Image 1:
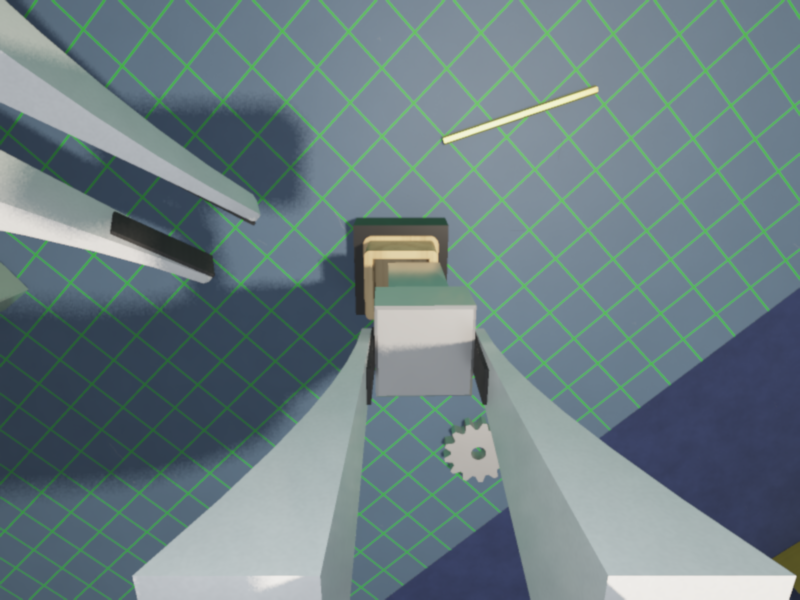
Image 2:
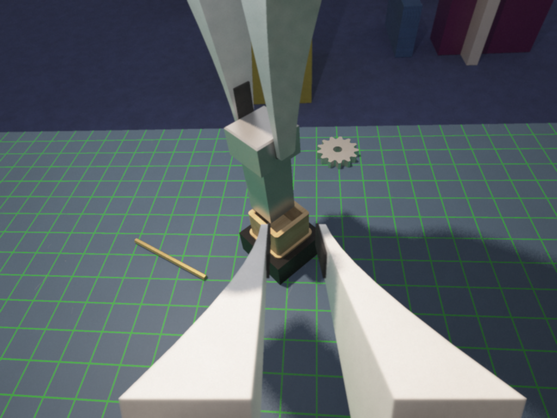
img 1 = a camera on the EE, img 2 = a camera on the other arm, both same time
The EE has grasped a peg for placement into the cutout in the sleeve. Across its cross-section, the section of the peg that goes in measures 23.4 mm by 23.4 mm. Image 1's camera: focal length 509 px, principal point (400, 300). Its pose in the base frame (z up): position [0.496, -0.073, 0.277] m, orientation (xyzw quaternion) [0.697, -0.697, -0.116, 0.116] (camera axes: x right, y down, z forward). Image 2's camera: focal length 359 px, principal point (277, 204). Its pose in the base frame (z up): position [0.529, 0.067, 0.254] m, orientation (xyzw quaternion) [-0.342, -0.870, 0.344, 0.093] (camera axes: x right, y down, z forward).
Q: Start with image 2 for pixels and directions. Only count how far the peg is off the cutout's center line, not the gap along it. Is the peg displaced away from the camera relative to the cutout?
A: Yes
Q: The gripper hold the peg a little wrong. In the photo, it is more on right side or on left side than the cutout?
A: Left side
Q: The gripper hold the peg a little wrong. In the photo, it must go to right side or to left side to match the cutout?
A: Right side
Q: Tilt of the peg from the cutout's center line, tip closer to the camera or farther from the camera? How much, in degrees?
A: Closer, 1.2 degrees
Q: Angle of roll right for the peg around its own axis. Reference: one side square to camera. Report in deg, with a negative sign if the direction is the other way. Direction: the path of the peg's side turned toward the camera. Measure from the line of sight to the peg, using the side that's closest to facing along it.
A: 34.6
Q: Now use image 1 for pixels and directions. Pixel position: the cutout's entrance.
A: (401, 286)
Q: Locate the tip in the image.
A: (413, 287)
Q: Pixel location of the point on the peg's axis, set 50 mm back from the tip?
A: (420, 327)
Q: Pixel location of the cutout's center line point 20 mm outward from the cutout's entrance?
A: (401, 299)
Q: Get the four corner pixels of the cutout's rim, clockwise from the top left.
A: (372, 259), (429, 259), (428, 311), (373, 311)
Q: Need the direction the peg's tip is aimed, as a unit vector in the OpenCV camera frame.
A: [-0.03, -0.32, 0.95]
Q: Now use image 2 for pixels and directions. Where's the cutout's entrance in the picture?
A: (278, 212)
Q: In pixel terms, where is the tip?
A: (272, 206)
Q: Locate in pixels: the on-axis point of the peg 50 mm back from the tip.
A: (265, 155)
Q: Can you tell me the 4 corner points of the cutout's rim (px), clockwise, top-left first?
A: (254, 212), (279, 194), (302, 212), (276, 232)
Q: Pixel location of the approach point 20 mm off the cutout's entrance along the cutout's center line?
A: (276, 194)
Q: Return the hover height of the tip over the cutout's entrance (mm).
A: 2.6 mm
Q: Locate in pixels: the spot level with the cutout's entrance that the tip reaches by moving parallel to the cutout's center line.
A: (272, 208)
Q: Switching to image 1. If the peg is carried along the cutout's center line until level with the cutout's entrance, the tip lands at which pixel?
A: (413, 285)
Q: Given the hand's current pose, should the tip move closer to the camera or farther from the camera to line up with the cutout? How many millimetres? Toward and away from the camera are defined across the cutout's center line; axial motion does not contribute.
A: Farther, 0.1 mm
